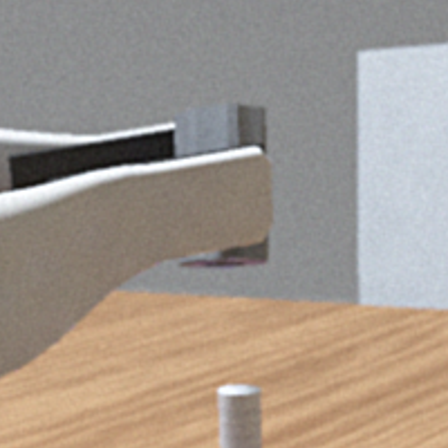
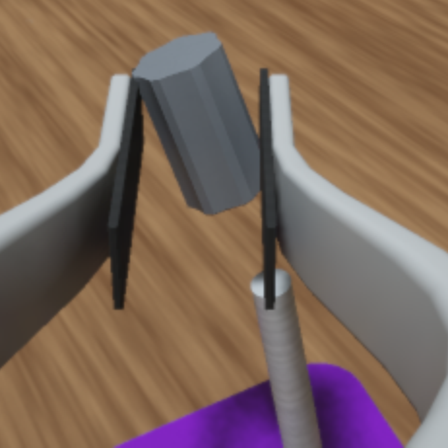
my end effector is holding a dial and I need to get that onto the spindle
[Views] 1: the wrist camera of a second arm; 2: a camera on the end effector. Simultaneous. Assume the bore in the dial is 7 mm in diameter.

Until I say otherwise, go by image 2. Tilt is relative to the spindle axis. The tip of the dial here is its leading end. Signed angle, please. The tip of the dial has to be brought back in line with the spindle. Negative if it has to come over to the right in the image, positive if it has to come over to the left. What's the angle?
10°
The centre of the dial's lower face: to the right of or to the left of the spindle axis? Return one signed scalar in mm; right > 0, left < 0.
-3.5
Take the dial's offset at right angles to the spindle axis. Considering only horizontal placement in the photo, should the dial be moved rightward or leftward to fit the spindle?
It should be moved rightward.
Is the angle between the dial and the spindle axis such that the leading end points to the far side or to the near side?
near side
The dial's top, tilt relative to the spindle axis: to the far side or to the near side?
far side
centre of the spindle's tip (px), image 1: x=239, y=390
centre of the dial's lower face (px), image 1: x=224, y=264
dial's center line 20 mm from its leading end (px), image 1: x=221, y=135
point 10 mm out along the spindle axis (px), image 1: x=237, y=327
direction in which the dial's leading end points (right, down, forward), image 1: [0.03, 1.00, 0.05]
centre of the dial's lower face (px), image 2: x=229, y=187
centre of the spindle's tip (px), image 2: x=271, y=282
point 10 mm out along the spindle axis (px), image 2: x=261, y=232
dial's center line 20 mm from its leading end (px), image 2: x=184, y=74
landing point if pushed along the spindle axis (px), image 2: x=250, y=287
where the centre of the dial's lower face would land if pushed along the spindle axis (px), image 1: x=227, y=386
